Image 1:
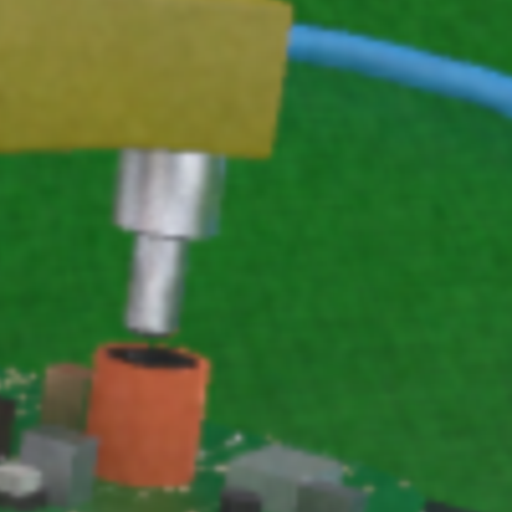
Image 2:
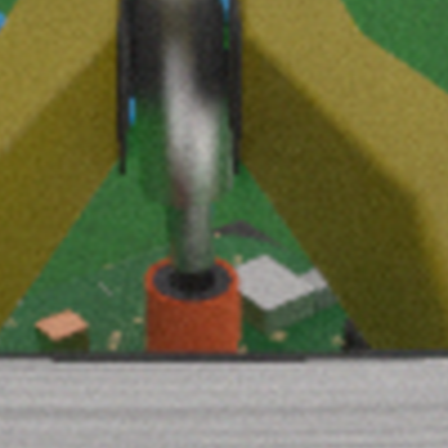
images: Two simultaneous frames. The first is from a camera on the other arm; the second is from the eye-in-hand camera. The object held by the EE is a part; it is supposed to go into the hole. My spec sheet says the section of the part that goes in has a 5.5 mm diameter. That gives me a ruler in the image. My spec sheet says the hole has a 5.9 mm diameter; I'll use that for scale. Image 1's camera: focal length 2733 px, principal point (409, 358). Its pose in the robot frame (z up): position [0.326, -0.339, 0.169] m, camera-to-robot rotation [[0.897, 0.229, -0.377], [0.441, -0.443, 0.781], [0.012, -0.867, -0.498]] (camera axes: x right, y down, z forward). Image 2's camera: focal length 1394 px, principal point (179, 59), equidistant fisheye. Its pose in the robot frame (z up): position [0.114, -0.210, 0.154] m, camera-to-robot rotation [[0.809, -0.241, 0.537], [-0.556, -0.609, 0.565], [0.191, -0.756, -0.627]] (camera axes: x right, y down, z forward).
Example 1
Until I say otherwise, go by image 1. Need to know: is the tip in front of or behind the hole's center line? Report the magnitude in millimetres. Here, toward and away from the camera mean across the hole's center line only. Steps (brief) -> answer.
Image 1: tip at (150, 334), hole at (152, 357)
Image 2: tip at (191, 265), hole at (192, 279)
Let g be the gap along the axis, d the offset away from image 1's camera, and s the offset to the right in image 1
s ≈ -0.6 mm
In image 1 it looks 2.3 mm out along the axis: 0.97 g + 0.23 d = 2.3
In image 2 it looks -0.1 mm across the axis (right is positive): -0.91 d + 0.42 s = -0.1
Solving: g = 2.4 mm, d = -0.2 mm
Final answer: 0.2 mm in front
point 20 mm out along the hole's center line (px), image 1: (179, 164)
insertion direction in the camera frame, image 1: [-0.15, 0.96, 0.22]
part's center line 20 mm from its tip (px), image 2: (182, 113)
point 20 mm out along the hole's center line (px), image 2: (193, 131)
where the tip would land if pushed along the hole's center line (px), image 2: (191, 282)
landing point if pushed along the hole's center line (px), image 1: (147, 357)
